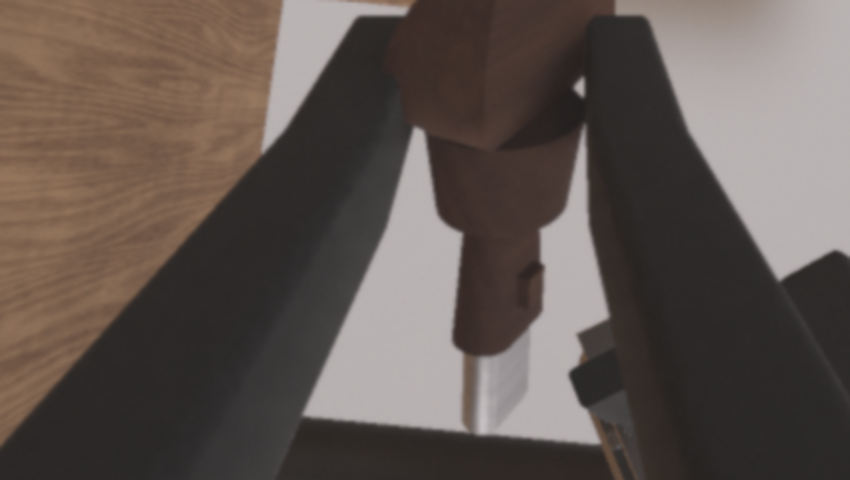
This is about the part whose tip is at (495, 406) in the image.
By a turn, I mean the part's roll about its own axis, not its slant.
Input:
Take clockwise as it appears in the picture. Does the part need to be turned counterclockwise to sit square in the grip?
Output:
Yes
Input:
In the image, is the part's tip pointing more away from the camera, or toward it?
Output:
Away
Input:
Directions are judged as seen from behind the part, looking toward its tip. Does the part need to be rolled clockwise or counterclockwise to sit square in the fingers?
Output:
Counterclockwise
